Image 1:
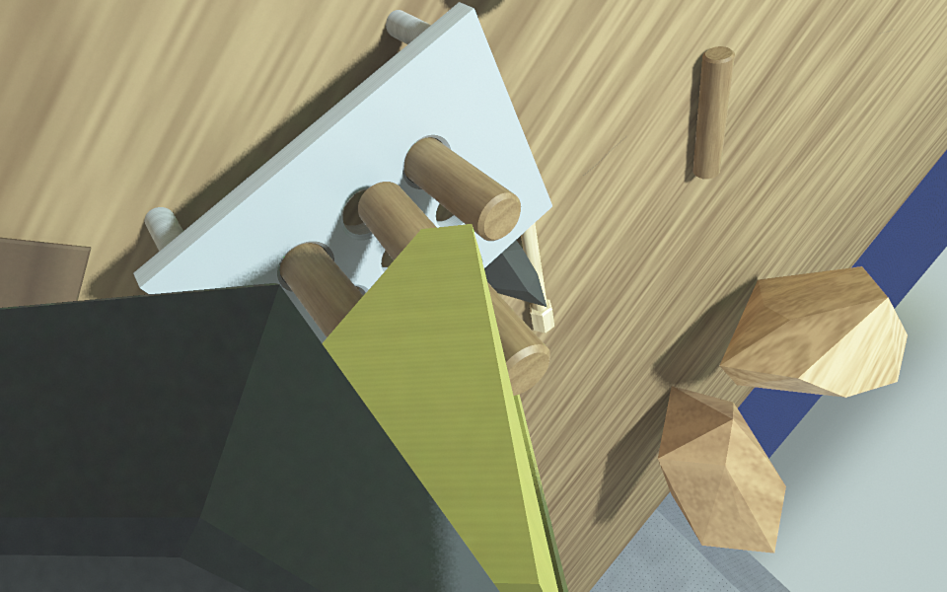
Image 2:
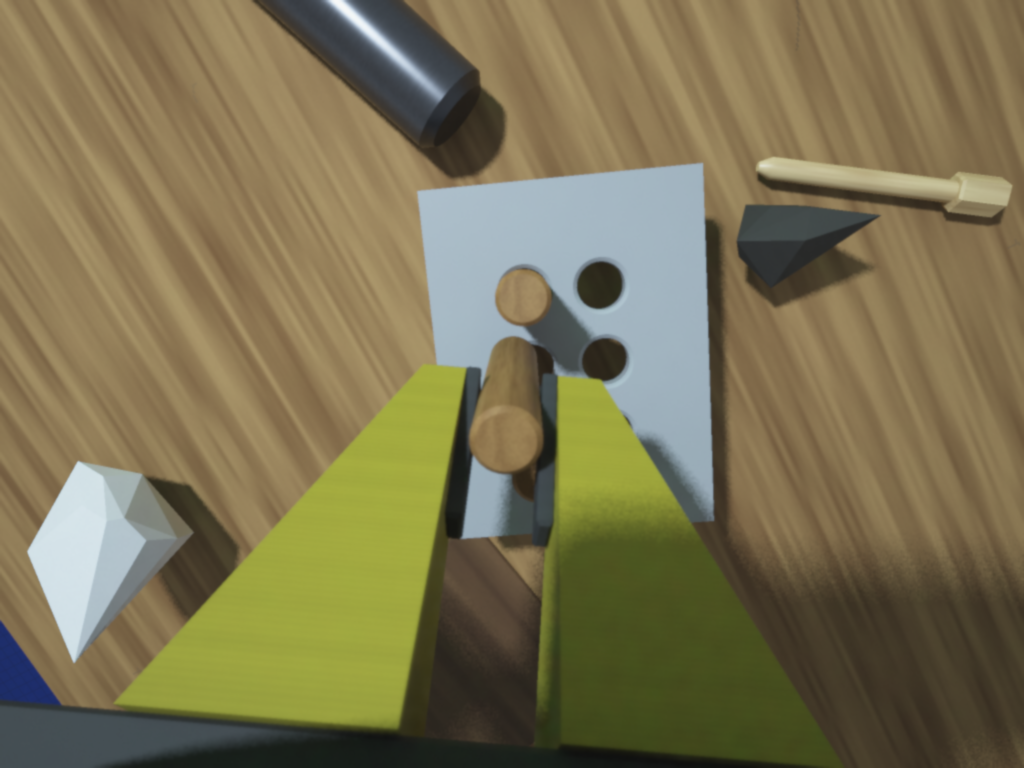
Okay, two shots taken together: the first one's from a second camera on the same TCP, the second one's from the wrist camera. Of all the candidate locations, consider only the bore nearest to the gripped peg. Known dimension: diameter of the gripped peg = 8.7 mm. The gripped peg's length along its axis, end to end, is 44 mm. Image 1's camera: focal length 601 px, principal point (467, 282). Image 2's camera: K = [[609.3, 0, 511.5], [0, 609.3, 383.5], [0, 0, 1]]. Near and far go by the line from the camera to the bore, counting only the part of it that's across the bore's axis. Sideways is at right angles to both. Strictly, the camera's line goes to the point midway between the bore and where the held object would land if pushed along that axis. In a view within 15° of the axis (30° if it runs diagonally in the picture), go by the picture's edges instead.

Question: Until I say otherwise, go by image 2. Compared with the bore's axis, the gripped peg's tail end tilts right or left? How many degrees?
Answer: Right, 1 degree
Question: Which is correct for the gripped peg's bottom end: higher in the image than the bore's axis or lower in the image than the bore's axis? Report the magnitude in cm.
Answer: Higher, 0.24 cm
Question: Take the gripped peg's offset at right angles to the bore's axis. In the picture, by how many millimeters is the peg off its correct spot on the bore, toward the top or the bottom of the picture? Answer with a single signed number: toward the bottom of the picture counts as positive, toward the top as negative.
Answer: -2.4 mm
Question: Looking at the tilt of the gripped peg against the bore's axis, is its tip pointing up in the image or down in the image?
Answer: Up
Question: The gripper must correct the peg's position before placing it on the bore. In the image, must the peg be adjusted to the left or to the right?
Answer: To the right
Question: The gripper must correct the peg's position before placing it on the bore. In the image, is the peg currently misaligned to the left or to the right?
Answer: To the left
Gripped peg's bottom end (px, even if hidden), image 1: (379, 201)
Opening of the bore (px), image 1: (367, 214)
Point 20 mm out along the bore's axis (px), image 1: (427, 271)
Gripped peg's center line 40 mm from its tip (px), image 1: (507, 353)
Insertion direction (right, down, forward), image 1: [-0.57, -0.53, 0.63]
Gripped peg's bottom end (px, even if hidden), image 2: (513, 358)
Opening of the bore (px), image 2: (531, 368)
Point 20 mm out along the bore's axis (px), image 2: (530, 388)
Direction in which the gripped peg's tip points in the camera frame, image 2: [0.02, -0.26, 0.96]
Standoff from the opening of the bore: 0.33 cm
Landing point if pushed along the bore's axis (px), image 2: (513, 355)
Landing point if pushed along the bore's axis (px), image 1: (370, 193)
